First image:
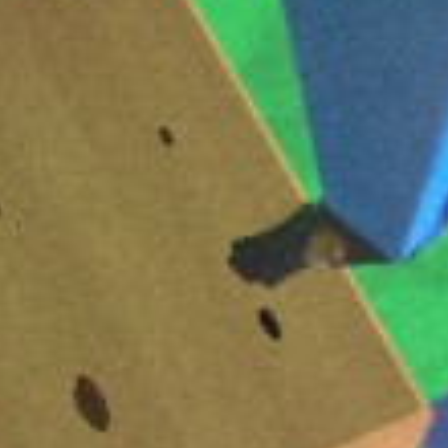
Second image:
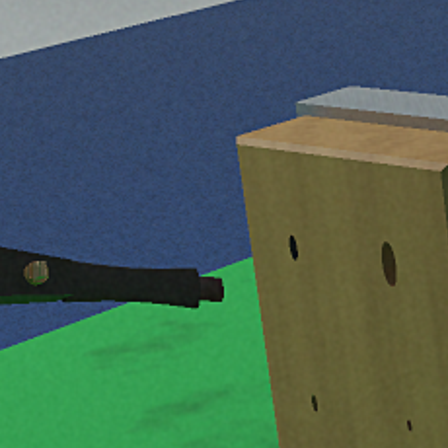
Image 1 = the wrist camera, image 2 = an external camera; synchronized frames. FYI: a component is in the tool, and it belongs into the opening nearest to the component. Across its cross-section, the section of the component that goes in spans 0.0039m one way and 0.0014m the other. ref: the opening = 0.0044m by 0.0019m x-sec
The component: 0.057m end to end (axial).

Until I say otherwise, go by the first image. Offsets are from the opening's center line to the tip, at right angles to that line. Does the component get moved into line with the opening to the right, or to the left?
right
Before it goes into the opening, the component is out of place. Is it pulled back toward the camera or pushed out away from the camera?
Pulled back
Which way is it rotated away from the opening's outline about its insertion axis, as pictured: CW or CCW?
CCW
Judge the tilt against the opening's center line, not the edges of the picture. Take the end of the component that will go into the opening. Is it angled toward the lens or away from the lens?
Away from the lens
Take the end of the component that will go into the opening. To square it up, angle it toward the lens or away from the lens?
Toward the lens
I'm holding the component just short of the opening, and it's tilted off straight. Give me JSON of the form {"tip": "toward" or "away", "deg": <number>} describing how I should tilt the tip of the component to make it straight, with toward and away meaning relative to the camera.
{"tip": "toward", "deg": 12.6}
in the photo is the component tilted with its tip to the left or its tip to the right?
left
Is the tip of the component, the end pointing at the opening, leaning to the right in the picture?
No
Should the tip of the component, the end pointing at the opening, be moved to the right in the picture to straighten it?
Yes
